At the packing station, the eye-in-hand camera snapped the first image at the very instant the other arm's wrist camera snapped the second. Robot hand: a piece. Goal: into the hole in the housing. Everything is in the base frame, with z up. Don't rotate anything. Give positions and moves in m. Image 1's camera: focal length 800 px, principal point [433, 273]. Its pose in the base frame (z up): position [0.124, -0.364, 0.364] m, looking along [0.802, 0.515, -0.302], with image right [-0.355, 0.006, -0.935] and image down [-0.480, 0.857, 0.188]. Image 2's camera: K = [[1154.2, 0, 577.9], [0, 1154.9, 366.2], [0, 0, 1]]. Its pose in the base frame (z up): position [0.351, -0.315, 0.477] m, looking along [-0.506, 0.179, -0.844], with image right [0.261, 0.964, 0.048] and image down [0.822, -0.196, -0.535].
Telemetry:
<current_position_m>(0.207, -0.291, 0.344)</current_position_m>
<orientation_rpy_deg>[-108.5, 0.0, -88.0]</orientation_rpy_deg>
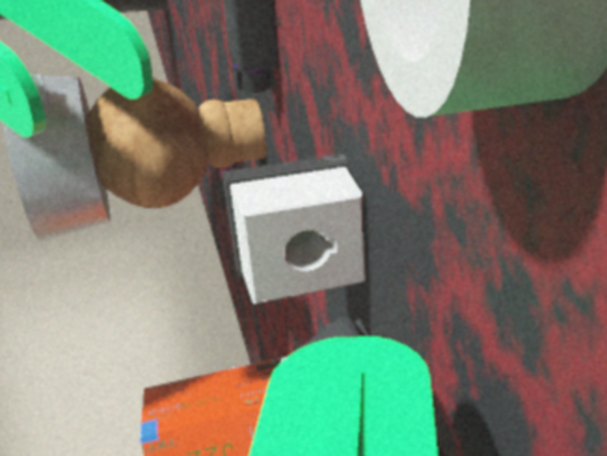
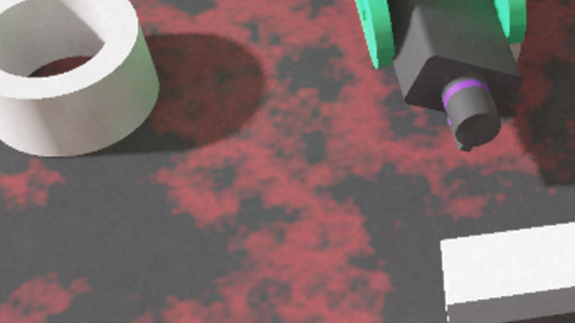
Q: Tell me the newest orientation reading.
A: [-108.5, 0.0, -88.0]
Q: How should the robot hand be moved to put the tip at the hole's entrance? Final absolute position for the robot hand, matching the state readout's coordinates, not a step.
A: (0.235, -0.292, 0.342)
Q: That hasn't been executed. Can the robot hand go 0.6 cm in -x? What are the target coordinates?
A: (0.201, -0.291, 0.344)
